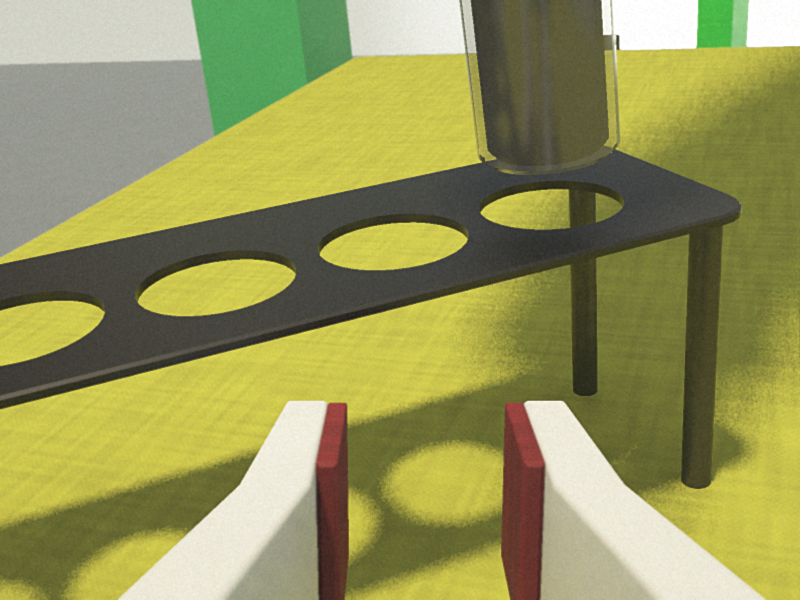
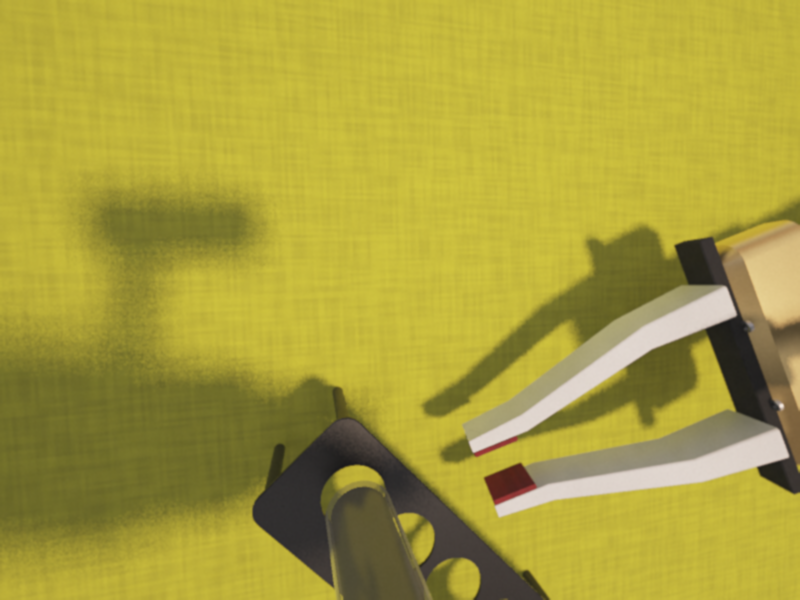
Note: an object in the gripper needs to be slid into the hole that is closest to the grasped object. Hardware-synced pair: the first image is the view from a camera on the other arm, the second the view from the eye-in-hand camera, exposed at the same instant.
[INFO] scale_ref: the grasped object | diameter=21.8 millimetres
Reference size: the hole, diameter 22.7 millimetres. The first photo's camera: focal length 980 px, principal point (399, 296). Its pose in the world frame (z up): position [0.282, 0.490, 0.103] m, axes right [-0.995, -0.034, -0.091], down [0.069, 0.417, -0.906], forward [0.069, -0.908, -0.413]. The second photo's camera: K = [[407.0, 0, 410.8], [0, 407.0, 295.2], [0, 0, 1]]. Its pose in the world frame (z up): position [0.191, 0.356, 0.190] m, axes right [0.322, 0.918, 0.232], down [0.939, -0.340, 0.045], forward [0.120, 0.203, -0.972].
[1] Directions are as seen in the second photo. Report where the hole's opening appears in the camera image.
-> (353, 497)

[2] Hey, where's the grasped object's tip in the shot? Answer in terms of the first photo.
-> (548, 151)

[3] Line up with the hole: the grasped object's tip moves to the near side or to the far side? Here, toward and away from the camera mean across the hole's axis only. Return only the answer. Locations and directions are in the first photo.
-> far side

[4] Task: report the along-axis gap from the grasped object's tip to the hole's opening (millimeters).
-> 9 mm

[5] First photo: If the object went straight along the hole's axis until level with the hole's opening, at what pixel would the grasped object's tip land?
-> (549, 205)

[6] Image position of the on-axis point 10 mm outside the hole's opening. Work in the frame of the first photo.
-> (548, 142)

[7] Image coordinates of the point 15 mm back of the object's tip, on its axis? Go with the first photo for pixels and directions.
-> (540, 54)

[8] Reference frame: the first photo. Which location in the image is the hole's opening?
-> (550, 203)

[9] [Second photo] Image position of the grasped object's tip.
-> (358, 510)

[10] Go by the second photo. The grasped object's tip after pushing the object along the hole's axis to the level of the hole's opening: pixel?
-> (356, 496)

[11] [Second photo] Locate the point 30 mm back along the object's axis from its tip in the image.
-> (377, 579)

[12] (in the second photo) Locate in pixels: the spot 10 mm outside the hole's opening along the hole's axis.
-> (356, 513)

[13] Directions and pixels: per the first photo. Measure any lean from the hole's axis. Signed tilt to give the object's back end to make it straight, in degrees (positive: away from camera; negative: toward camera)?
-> +2.4°

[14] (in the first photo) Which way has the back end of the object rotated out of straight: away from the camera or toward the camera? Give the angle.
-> Toward the camera, 2.4°

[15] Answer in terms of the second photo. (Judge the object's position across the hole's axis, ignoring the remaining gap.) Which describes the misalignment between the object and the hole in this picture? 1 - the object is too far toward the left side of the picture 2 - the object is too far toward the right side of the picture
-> 2
